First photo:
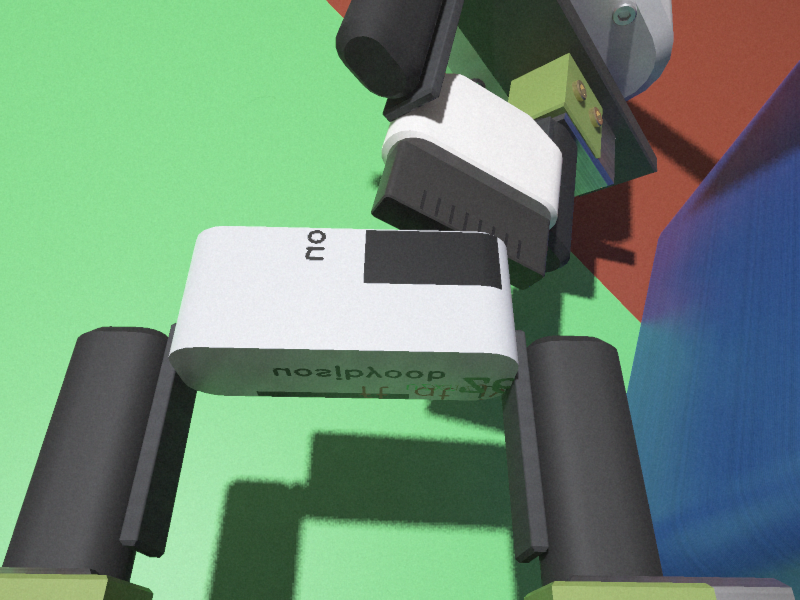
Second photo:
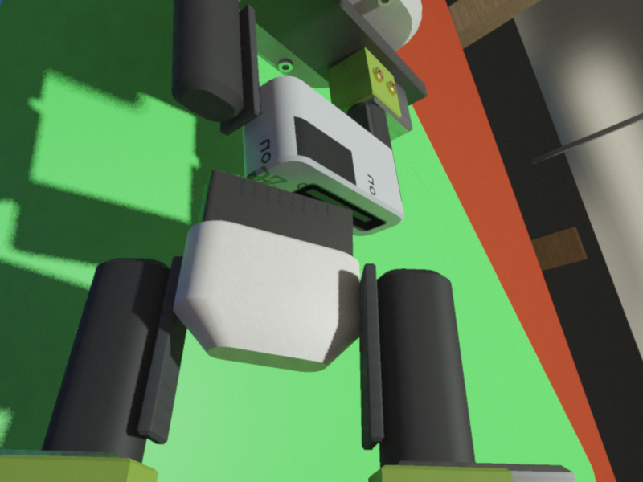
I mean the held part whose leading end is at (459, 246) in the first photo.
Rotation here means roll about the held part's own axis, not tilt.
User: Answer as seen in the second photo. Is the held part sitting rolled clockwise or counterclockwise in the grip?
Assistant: clockwise
